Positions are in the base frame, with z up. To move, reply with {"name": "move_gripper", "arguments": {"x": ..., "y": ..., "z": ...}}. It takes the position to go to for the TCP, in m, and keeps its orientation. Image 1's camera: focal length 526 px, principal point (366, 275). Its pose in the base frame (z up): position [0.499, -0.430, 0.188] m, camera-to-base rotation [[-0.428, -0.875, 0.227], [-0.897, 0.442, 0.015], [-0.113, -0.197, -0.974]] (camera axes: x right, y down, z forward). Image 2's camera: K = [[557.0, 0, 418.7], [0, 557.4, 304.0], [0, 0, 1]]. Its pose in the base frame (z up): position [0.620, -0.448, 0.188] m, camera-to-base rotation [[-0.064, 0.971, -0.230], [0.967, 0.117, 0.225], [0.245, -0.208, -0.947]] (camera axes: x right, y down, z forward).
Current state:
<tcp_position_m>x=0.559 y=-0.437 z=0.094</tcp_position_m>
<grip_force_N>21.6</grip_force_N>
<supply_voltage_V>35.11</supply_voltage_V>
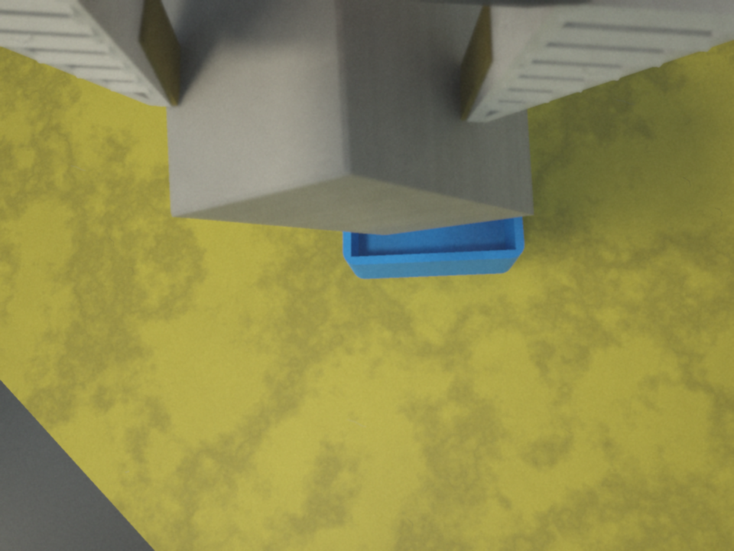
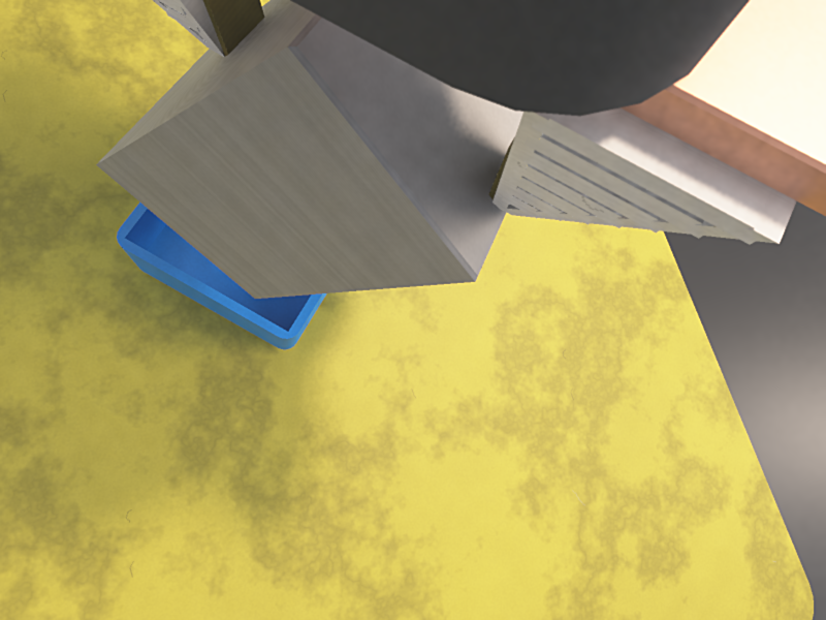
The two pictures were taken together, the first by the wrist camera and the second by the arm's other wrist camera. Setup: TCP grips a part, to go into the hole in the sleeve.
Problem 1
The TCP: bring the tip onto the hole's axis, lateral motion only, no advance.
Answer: {"name": "move_gripper", "arguments": {"x": 0.561, "y": -0.432, "z": 0.094}}
